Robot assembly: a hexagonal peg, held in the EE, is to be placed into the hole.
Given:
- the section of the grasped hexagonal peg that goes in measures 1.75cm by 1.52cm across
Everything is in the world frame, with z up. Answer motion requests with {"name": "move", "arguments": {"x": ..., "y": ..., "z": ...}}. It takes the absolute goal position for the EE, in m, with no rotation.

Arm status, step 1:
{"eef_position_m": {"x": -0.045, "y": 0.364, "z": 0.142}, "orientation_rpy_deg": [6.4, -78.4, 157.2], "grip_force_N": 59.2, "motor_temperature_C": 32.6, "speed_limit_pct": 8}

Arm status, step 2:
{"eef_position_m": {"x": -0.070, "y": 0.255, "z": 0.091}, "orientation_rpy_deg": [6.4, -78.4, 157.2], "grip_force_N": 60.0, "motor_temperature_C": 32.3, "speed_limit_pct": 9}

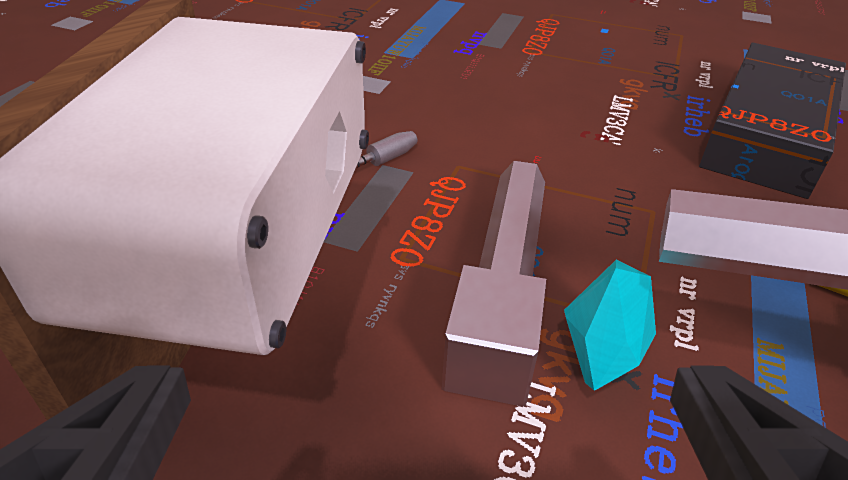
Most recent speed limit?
9%
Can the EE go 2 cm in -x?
{"name": "move", "arguments": {"x": -0.090, "y": 0.255, "z": 0.091}}
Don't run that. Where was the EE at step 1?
{"x": -0.045, "y": 0.364, "z": 0.142}
